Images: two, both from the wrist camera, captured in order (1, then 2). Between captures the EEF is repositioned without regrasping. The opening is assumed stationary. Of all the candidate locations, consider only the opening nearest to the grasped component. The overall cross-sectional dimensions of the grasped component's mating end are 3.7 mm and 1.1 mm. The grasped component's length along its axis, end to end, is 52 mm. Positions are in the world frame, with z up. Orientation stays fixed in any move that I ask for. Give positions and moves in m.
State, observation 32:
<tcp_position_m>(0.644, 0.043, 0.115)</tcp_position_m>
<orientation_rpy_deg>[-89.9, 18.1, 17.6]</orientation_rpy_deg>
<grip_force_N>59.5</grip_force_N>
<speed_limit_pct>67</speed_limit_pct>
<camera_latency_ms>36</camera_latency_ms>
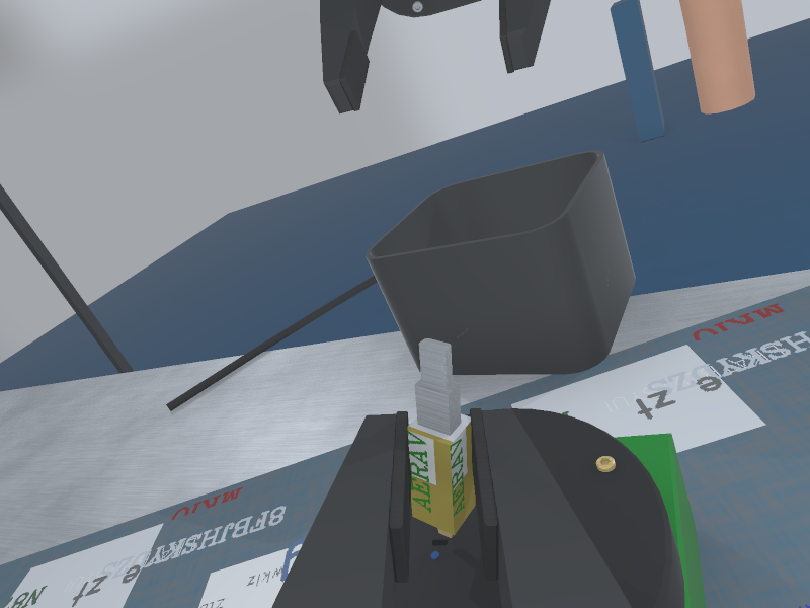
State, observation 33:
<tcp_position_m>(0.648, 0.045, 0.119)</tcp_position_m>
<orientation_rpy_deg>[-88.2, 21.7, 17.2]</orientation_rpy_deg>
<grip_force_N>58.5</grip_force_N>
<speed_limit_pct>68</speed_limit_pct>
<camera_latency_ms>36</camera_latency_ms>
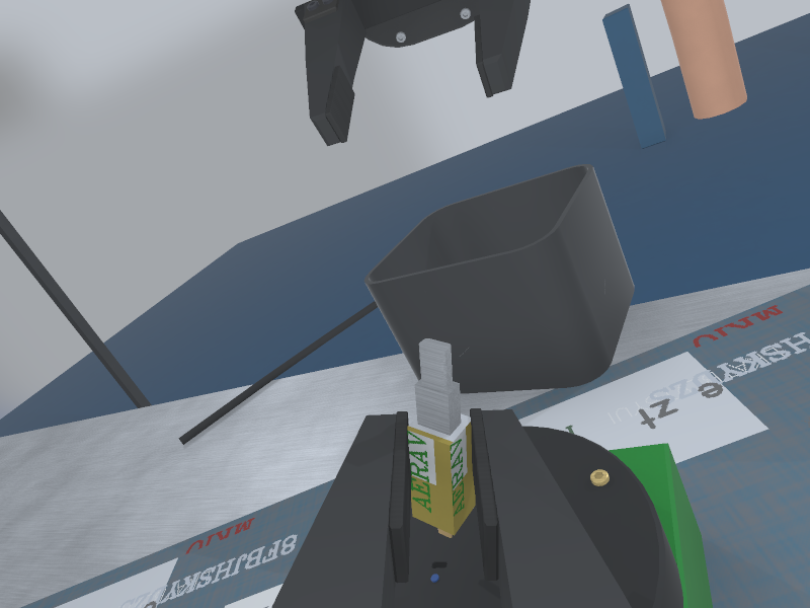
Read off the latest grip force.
58.5 N

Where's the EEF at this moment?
(0.648, 0.045, 0.119)
